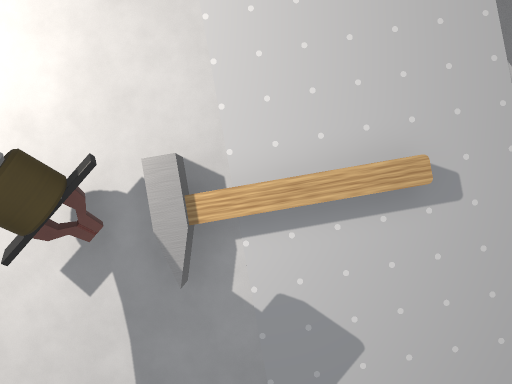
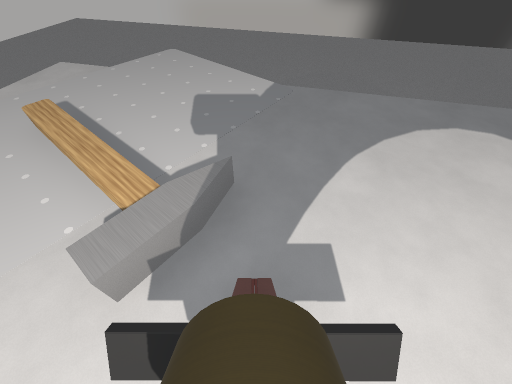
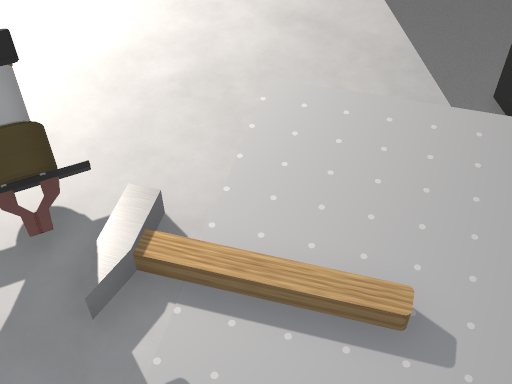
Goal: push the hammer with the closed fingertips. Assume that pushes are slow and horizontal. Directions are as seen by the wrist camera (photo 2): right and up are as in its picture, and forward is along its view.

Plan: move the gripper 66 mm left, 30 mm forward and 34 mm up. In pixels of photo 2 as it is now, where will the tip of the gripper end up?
(166, 224)

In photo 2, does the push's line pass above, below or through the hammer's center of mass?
Through it

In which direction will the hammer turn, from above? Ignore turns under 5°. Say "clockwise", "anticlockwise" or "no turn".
no turn

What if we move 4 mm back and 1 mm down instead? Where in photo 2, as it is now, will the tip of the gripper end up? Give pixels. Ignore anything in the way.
(254, 290)
